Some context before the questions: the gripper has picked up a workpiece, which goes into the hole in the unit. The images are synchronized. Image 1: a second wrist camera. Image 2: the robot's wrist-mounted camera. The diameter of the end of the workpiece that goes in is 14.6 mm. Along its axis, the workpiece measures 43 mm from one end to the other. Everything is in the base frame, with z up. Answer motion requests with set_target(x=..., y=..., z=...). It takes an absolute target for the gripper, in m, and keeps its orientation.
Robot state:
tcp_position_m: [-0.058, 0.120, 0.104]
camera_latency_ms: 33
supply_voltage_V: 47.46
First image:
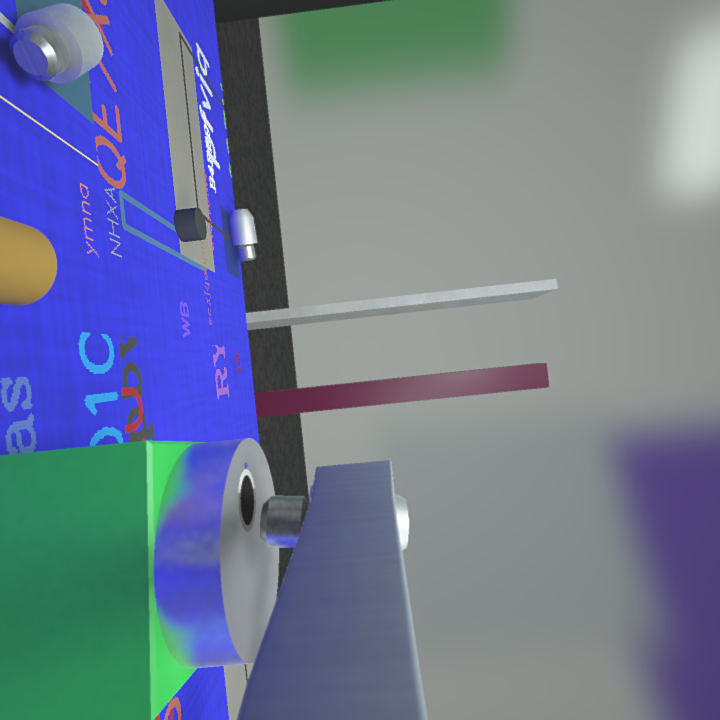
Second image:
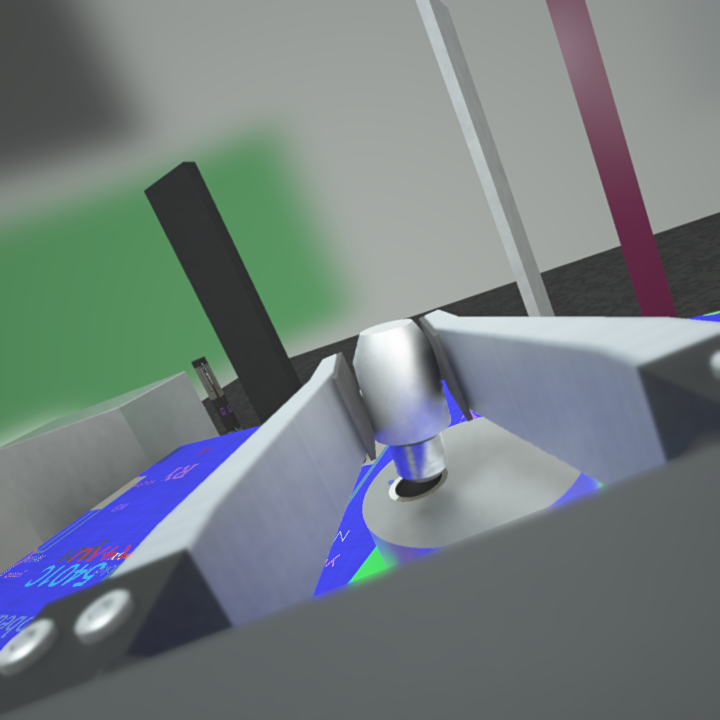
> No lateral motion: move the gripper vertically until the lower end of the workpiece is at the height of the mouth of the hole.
set_target(x=-0.058, y=0.120, z=0.099)
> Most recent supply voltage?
47.46 V
